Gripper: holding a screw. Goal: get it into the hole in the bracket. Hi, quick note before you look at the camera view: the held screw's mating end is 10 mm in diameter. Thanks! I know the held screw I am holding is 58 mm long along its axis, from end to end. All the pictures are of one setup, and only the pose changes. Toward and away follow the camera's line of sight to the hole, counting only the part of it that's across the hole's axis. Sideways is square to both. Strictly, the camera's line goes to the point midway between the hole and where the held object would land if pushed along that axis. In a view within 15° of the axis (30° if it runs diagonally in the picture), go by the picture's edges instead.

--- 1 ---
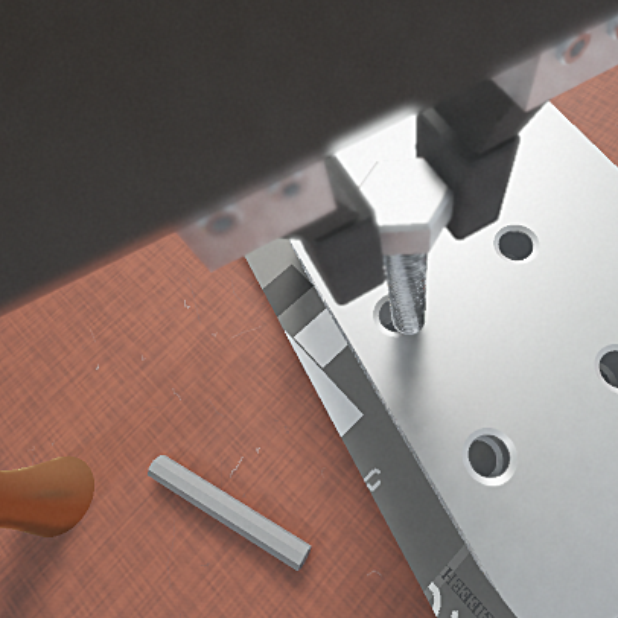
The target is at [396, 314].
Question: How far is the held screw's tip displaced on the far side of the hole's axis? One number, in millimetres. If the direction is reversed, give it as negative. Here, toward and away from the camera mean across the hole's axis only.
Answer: -2
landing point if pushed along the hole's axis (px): [408, 320]

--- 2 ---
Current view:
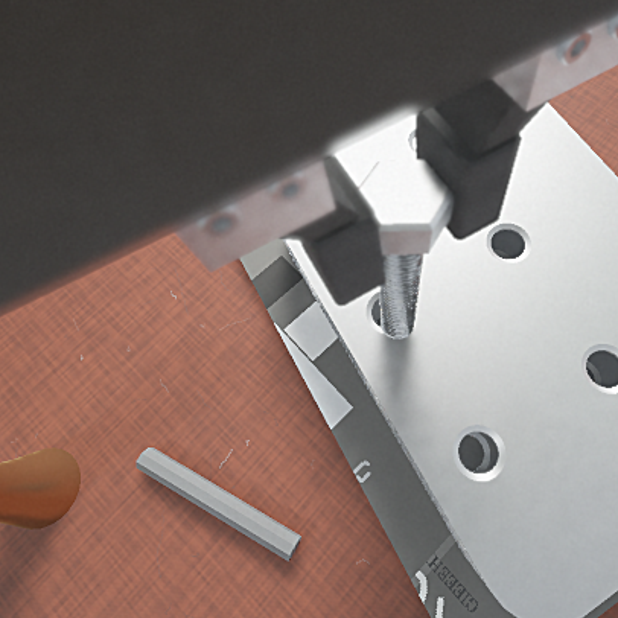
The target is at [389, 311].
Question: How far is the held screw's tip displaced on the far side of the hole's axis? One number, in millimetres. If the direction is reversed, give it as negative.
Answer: -4
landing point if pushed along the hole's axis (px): [397, 325]

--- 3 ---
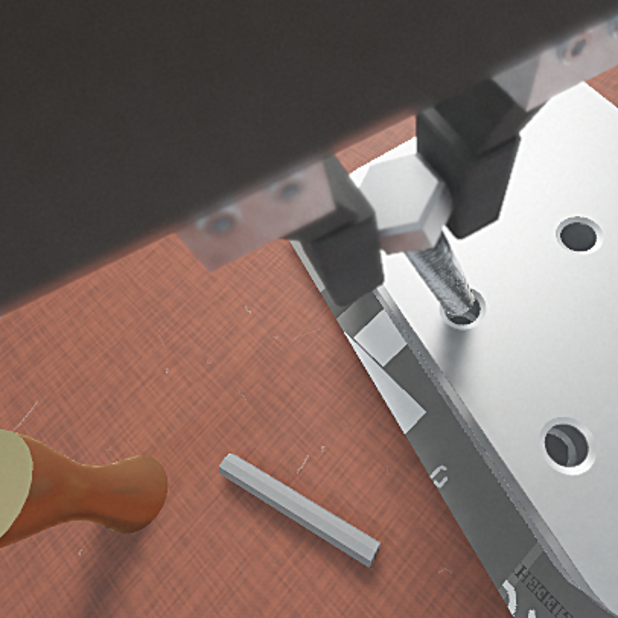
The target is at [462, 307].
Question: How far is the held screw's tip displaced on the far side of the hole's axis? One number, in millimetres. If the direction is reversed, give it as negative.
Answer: 0
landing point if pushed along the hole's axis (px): [457, 305]

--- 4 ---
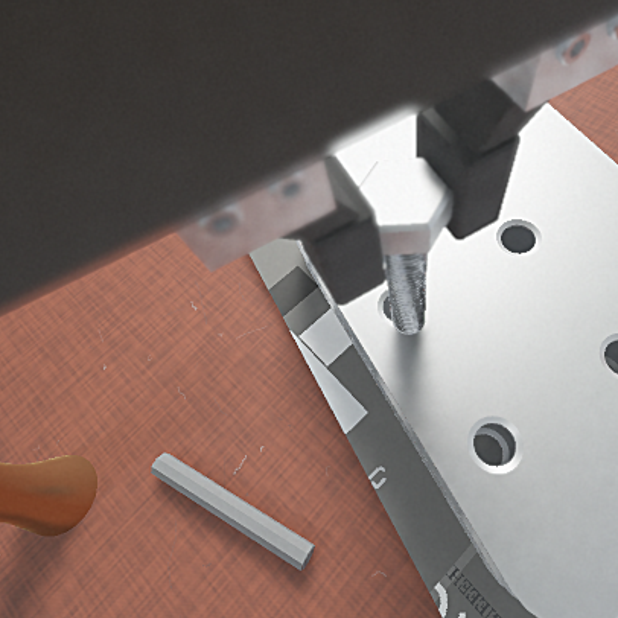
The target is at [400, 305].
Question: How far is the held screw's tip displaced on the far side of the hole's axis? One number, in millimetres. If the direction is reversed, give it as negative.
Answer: -5
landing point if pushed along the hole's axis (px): [408, 319]

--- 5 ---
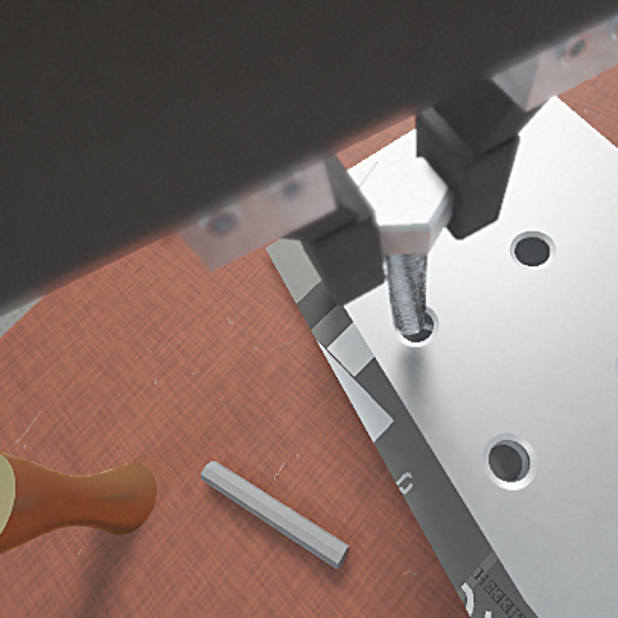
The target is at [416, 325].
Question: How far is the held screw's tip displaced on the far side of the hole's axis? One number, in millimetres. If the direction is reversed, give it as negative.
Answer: 0
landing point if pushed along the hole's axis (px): [412, 327]

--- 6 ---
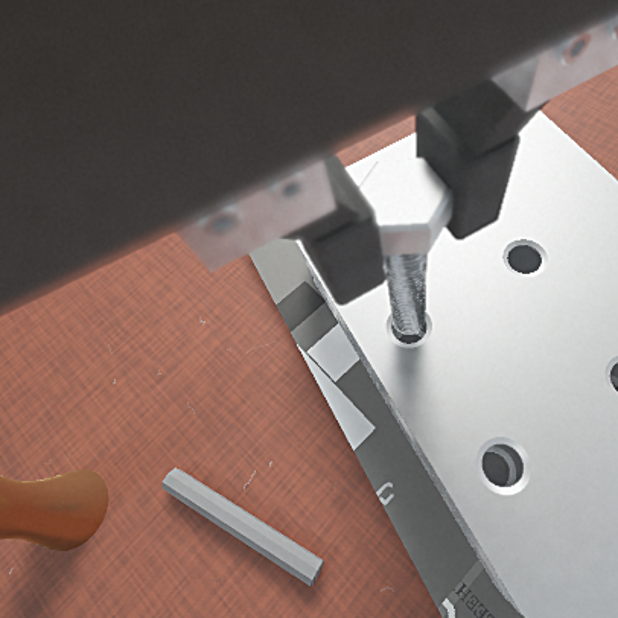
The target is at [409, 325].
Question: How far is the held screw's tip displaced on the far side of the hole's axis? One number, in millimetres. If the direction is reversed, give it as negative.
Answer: 0
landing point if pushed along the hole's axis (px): [409, 325]

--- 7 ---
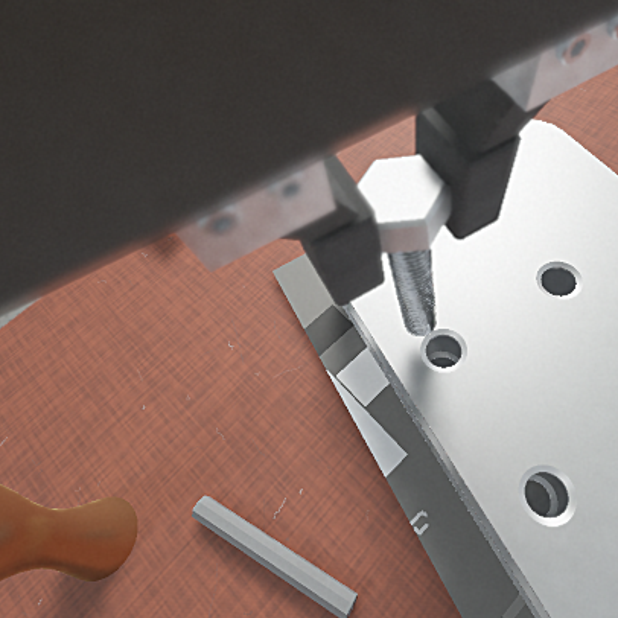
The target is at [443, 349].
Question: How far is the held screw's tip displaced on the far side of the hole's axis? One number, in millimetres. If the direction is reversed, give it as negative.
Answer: 6
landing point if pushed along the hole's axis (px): [420, 332]

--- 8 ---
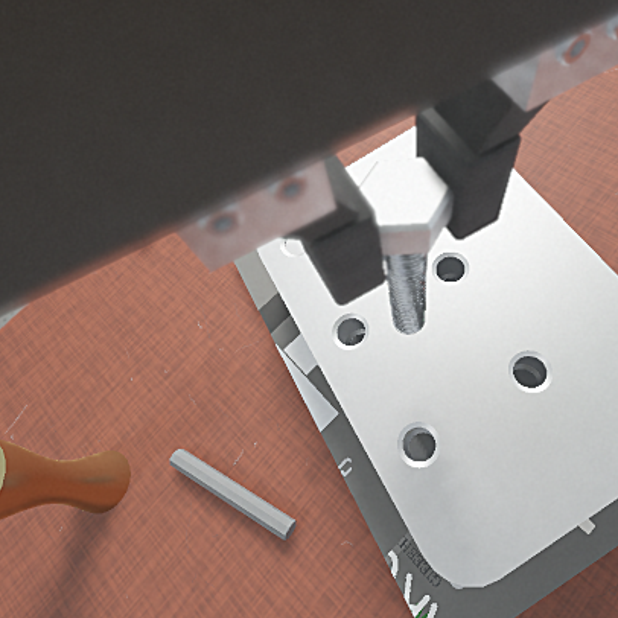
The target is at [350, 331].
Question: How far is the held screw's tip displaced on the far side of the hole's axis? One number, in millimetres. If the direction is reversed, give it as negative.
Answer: -17
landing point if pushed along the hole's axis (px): [417, 345]
